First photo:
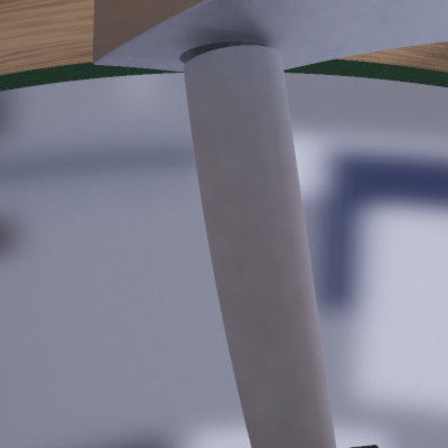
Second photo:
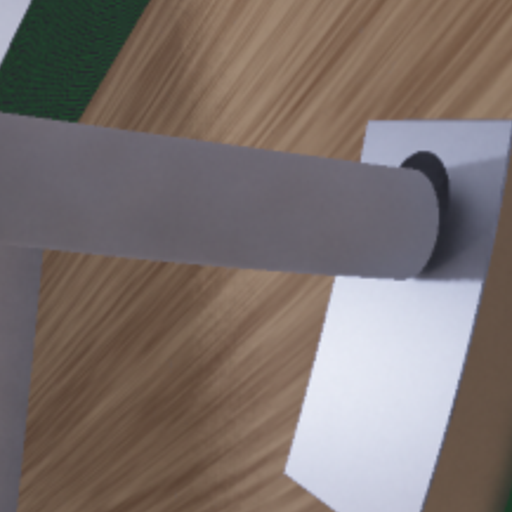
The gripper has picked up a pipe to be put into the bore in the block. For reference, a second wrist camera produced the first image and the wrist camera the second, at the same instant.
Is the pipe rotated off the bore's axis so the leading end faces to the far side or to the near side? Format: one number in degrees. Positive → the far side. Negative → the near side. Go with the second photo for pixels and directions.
-1.2
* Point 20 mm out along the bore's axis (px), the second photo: x=315, y=182
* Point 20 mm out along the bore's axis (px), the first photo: x=231, y=156
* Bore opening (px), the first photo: x=226, y=55
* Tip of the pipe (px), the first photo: x=232, y=62
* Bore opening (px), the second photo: x=414, y=204

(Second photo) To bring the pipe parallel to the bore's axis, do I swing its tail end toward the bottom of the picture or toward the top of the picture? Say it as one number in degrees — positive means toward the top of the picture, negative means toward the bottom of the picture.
+5.0

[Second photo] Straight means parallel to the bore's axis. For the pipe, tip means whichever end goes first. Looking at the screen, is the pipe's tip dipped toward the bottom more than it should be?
No
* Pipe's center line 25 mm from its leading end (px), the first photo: x=250, y=194

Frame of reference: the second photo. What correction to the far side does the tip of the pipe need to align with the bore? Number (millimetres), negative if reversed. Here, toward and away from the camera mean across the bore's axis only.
+2.1
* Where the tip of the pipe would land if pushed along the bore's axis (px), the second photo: x=417, y=227
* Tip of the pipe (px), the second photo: x=405, y=224
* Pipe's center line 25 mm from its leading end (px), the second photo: x=271, y=210
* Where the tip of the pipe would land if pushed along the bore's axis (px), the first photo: x=231, y=49

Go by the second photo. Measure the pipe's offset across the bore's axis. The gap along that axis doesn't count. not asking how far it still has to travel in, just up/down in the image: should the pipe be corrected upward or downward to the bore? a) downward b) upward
b
